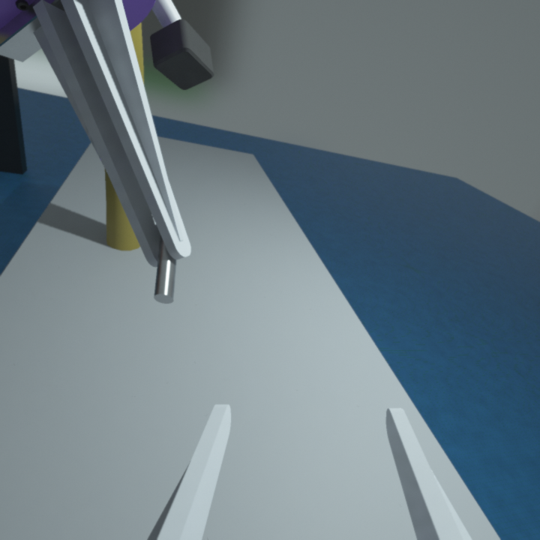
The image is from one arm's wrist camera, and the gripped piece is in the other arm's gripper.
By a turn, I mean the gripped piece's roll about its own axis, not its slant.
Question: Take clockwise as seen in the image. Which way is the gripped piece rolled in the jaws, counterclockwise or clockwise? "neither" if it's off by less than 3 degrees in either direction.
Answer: Clockwise
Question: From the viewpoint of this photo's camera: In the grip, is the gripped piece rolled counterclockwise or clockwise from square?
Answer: Clockwise
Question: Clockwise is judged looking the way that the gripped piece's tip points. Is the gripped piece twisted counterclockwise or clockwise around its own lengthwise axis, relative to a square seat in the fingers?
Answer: Counterclockwise
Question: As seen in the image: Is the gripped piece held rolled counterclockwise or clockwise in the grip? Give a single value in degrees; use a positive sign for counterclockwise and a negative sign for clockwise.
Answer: -18
